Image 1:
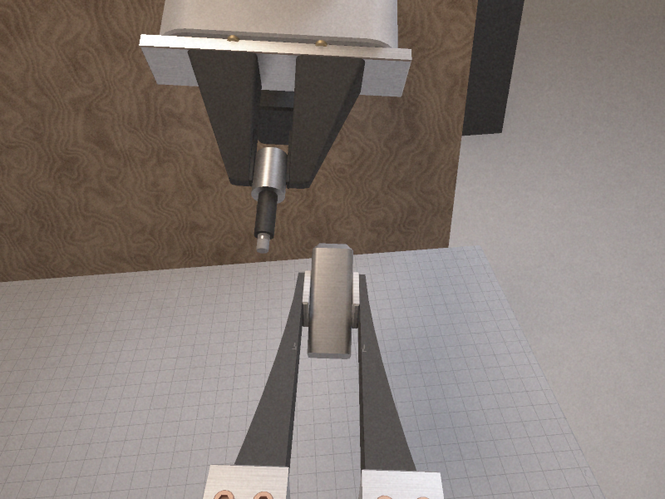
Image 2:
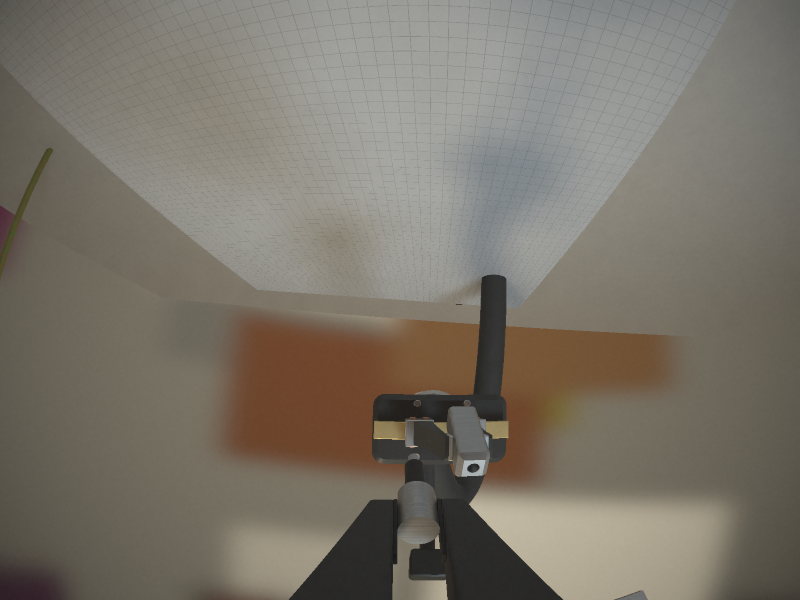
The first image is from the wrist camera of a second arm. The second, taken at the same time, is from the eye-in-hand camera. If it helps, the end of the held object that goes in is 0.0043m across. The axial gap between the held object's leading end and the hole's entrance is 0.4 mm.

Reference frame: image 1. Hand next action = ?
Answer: Tilt the held object's tail end 7 degrees toward the camera, pivoting on its tip. Move the held object 24 mm right and 9 mm toward the camera. Then guide it straight in.

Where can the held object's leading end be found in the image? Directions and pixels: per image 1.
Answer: (262, 250)

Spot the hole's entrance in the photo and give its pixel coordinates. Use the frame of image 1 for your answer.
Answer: (332, 248)

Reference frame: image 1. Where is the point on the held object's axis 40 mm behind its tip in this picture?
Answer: (272, 157)

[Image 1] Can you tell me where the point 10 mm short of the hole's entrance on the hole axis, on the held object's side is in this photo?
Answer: (333, 220)

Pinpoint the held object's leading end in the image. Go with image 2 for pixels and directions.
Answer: (413, 457)

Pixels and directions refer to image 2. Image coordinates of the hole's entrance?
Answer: (473, 468)

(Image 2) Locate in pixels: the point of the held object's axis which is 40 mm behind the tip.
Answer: (418, 530)

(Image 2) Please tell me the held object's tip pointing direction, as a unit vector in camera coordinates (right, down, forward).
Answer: [-0.01, -0.17, 0.99]

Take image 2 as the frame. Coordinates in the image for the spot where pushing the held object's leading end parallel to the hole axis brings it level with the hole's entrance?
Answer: (413, 457)

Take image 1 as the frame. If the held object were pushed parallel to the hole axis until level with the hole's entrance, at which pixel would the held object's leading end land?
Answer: (262, 252)

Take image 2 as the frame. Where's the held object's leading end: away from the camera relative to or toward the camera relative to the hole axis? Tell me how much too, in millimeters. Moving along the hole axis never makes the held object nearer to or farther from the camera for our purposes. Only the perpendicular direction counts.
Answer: toward, 12 mm

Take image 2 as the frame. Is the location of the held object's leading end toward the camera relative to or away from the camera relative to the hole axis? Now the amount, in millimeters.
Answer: toward, 12 mm
